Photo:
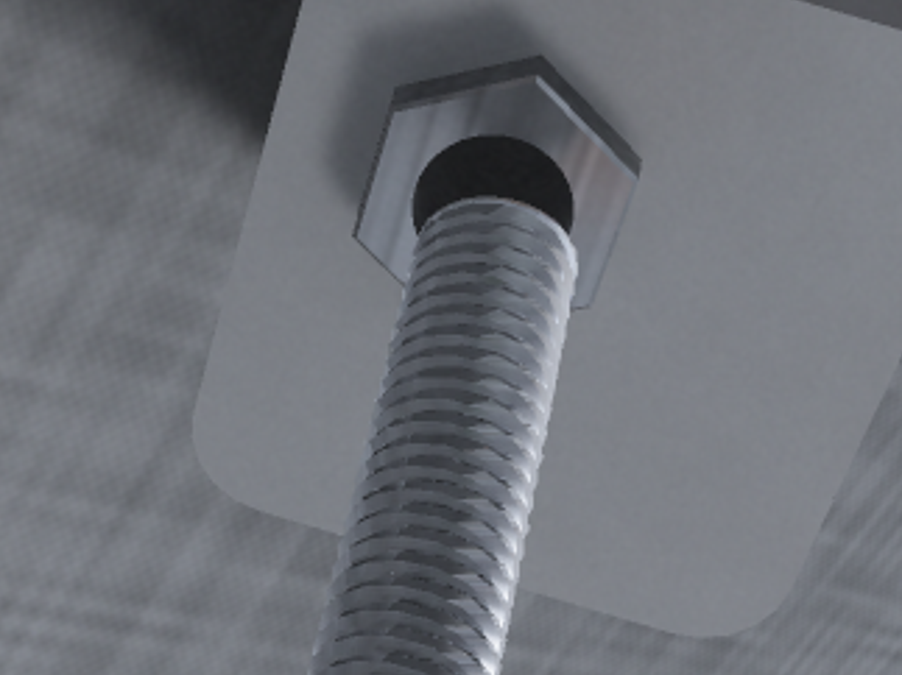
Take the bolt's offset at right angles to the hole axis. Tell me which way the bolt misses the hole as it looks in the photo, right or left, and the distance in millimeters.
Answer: Right, 1 millimeter
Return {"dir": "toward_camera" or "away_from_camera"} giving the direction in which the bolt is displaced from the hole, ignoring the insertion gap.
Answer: {"dir": "toward_camera"}
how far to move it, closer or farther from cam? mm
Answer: farther, 4 mm
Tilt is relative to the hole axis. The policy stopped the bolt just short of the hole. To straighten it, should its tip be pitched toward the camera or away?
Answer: Its tip should be pitched away from the camera.
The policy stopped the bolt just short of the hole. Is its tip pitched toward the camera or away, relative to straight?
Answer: Its tip is pitched toward the camera.
